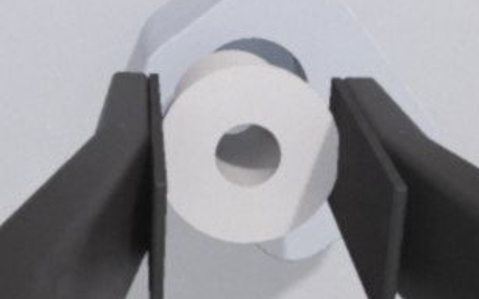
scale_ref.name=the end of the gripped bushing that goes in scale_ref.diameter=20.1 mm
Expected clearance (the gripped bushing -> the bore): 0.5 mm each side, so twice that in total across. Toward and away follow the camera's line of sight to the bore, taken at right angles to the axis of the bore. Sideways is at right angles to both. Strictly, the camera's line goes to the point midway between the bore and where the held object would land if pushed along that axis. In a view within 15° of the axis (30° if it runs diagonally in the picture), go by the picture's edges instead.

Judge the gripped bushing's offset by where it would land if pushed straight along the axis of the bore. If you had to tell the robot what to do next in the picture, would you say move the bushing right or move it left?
I'd say move it right.
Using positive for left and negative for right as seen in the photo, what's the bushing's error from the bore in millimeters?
+4.2 mm
